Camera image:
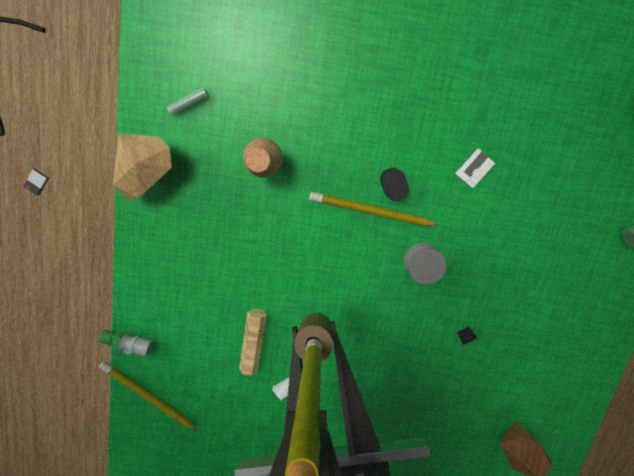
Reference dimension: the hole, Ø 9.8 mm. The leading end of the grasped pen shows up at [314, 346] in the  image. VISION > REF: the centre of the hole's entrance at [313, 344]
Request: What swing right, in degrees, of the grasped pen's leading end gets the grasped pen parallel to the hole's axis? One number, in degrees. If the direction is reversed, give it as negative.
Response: +1
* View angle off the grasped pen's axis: 16°
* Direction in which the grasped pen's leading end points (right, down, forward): [0.02, 0.00, 1.00]

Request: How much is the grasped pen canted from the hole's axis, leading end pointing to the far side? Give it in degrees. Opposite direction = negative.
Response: +1
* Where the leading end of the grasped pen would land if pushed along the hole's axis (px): [314, 344]

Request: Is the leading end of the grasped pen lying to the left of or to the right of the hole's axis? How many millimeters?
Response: Right, 0.6 mm
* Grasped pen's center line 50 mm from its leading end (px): [311, 376]
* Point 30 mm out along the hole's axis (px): [310, 361]
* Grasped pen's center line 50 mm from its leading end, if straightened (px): [308, 378]
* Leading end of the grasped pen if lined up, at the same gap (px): [313, 345]
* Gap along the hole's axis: 2.1 mm
